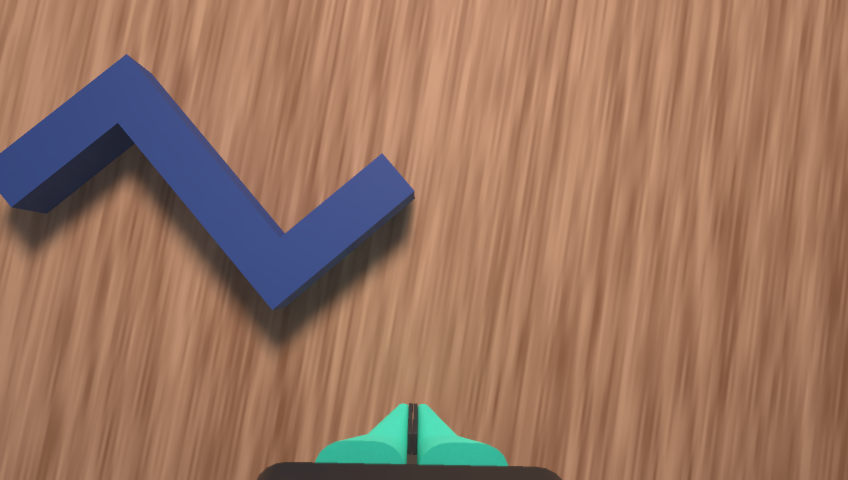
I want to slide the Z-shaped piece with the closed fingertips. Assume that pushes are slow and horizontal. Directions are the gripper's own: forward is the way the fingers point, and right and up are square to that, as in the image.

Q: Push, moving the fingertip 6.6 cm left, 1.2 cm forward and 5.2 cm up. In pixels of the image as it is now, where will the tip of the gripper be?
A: (201, 231)

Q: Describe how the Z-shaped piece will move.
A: It slides, and turns clockwise by about 15° (seen from above).
